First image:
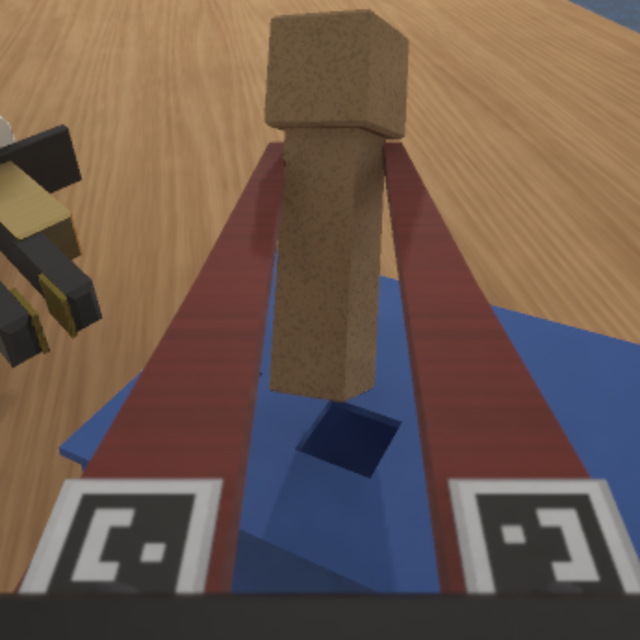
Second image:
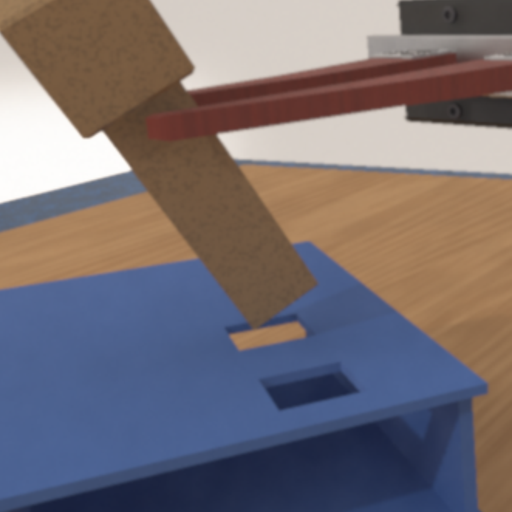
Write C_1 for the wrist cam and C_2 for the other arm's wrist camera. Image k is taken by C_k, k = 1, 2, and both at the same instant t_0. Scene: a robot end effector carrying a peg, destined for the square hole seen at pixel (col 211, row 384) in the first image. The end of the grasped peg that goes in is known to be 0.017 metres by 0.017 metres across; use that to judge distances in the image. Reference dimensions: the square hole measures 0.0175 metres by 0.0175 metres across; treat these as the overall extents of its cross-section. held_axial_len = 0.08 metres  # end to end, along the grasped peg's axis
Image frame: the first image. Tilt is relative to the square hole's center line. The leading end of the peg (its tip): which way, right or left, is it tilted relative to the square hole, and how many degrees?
Left, 6°
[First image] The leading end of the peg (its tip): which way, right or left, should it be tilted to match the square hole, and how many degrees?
Right, 6°
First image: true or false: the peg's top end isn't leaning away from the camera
false
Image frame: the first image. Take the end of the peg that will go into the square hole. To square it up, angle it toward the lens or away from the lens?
Away from the lens
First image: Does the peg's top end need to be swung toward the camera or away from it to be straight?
The top end needs to be swung toward the camera.
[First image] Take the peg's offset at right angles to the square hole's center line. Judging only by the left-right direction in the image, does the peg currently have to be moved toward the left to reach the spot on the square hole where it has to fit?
Yes
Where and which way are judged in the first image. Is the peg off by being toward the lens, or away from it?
Toward the lens, 17.3 mm.
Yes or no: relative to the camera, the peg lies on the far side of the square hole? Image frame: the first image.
No
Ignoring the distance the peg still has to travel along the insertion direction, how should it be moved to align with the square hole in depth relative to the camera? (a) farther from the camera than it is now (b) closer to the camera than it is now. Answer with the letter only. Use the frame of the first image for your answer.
a
